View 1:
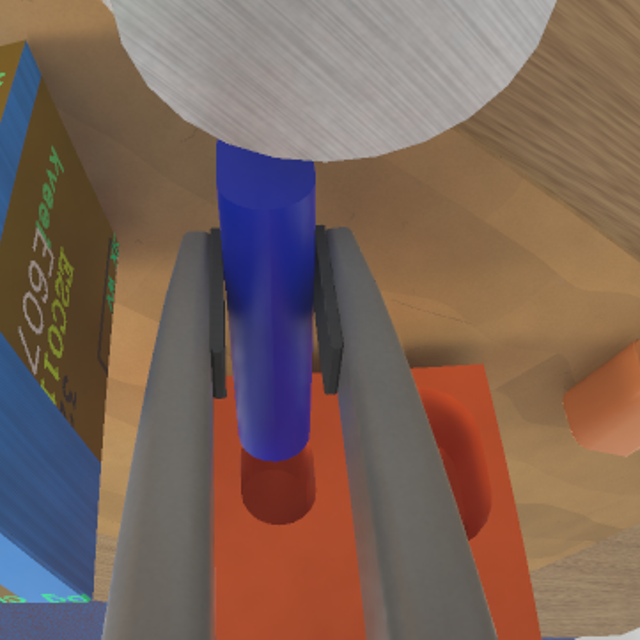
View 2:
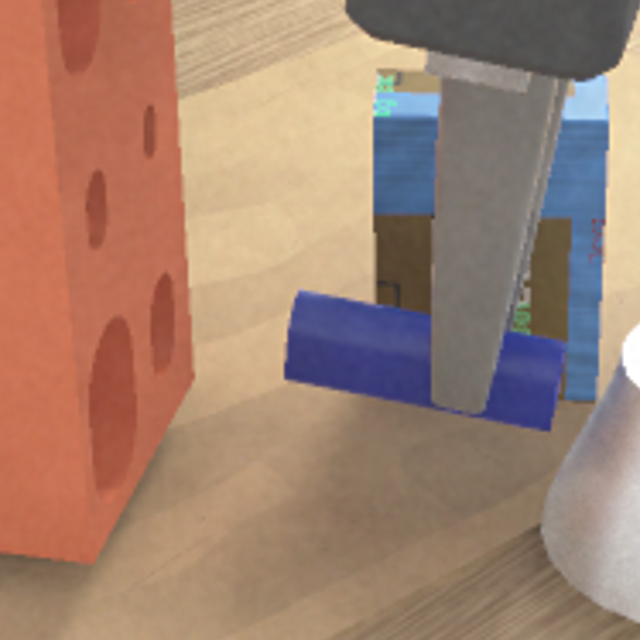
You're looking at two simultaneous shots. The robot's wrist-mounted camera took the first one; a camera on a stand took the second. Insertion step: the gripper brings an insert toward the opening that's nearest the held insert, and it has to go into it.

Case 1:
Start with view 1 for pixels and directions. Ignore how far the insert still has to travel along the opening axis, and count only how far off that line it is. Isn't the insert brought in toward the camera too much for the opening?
Yes

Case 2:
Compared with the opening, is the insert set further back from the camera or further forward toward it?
Further forward

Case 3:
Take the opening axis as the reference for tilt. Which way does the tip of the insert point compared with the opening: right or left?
Right

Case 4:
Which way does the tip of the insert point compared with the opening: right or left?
Right

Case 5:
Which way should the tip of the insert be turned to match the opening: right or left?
Left

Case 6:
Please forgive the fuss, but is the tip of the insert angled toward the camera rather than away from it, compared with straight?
Yes

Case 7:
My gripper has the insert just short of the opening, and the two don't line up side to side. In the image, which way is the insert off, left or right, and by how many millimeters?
Left, 1.9 mm

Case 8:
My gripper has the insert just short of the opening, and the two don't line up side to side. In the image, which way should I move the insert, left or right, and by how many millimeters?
Right, 1.9 mm

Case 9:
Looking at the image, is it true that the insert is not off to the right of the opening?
Yes
